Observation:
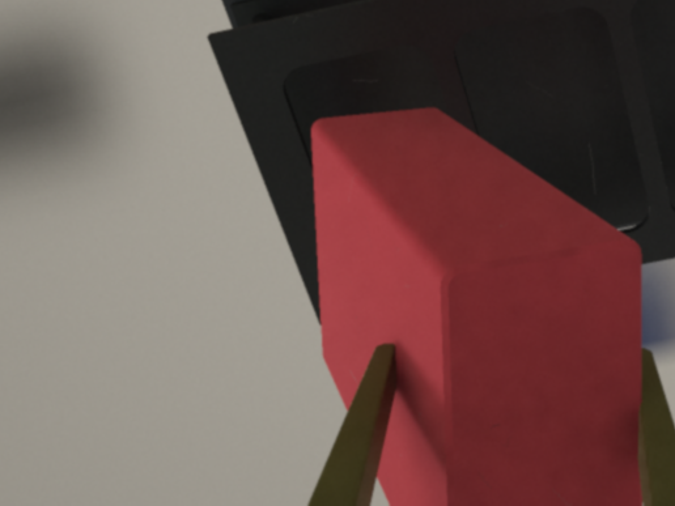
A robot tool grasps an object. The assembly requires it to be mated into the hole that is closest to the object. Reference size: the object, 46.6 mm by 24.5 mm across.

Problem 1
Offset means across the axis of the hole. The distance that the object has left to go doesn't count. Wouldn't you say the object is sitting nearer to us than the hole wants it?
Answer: Yes
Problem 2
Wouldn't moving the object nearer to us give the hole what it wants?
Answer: No
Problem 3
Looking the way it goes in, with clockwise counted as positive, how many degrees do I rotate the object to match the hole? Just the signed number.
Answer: -15
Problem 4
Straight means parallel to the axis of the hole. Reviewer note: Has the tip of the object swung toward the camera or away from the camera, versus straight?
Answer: The tip has swung 21° away from the camera.
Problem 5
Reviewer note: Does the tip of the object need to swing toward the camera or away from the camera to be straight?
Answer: The tip needs to swing 21° toward the camera.
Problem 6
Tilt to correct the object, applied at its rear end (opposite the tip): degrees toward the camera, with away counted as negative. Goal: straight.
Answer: -21°
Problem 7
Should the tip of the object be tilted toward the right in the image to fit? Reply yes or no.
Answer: yes
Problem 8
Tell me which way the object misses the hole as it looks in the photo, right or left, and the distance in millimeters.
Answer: Right, 2.0 millimeters
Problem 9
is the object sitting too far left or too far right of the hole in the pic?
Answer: too far right
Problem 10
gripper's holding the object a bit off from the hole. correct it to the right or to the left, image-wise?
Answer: to the left
